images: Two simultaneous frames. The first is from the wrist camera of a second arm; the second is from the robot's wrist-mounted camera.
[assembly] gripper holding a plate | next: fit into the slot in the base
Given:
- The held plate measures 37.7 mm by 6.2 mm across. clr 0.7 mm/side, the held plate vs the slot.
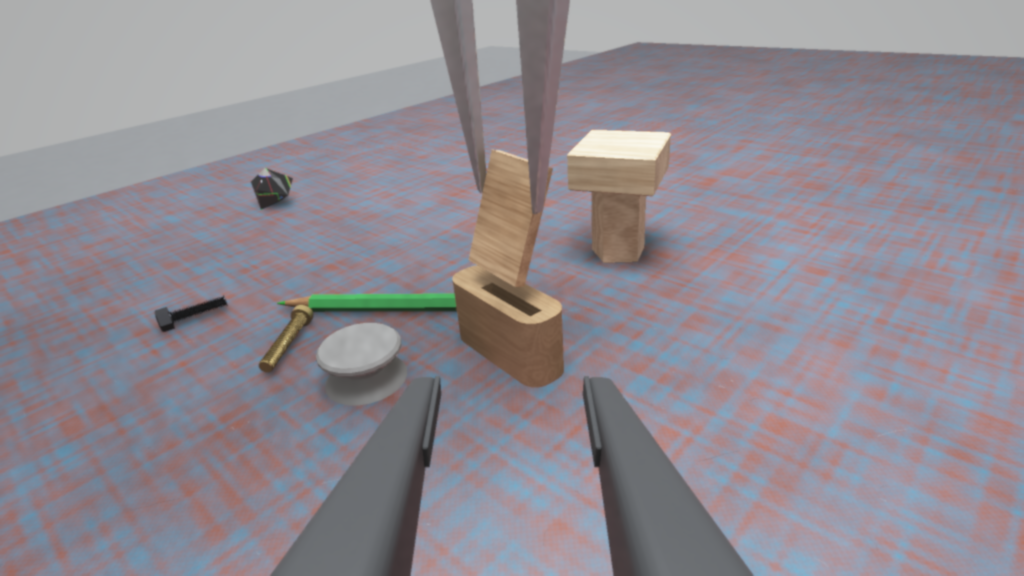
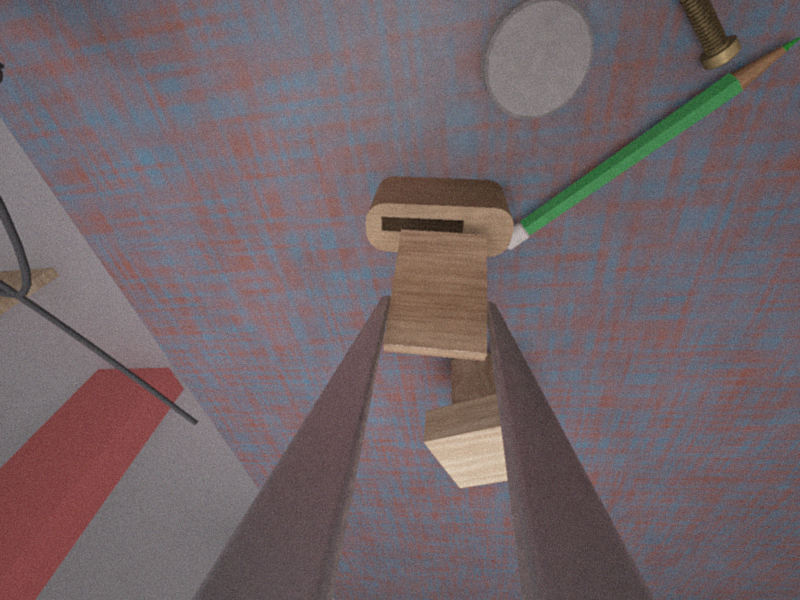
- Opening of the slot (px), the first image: (510, 298)
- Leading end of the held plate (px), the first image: (495, 273)
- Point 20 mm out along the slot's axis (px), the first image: (507, 262)
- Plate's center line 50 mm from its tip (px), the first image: (517, 173)
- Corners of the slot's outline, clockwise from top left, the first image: (480, 287), (492, 282), (542, 310), (530, 316)
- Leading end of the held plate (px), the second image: (443, 236)
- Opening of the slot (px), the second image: (422, 225)
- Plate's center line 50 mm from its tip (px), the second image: (435, 335)
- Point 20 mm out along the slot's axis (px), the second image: (419, 246)
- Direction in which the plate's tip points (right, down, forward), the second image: [0.12, -0.84, 0.53]
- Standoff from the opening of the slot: 11 mm
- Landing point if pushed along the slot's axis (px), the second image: (443, 226)
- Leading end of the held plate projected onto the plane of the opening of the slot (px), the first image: (497, 291)

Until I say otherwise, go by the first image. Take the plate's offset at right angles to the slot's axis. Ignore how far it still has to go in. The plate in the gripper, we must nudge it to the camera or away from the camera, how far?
To the camera, 8 mm.

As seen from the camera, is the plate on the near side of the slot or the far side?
far

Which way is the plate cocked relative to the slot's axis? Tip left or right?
Left

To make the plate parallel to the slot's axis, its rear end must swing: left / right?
Left

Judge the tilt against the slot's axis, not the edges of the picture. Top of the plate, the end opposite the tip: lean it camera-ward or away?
Camera-ward

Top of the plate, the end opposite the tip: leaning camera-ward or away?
Away

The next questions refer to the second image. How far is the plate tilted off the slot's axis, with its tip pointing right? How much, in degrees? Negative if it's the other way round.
1
